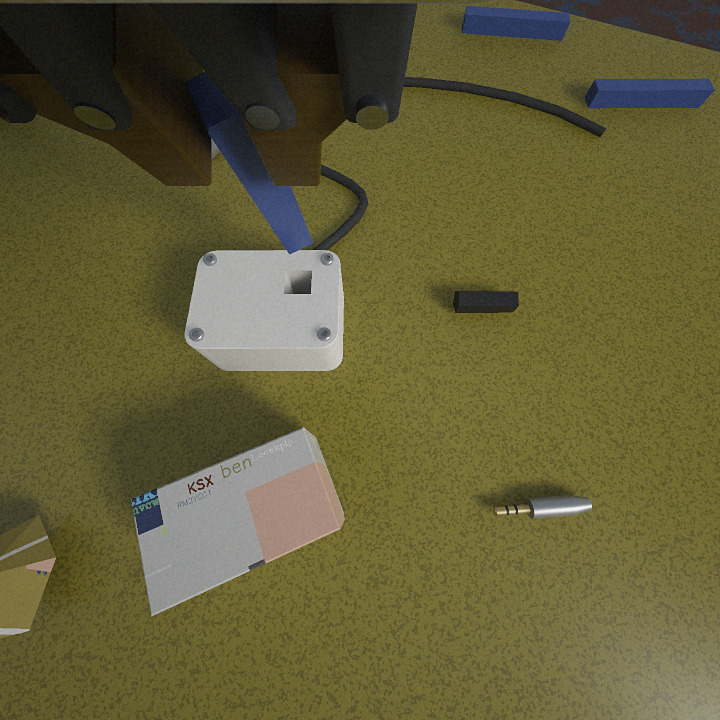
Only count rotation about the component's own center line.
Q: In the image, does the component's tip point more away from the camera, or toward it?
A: Away

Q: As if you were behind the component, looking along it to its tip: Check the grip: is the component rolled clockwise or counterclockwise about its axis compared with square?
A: Counterclockwise

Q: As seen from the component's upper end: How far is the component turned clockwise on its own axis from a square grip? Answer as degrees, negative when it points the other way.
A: -26

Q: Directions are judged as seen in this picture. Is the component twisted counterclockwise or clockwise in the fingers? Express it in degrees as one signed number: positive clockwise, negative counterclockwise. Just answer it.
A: -26
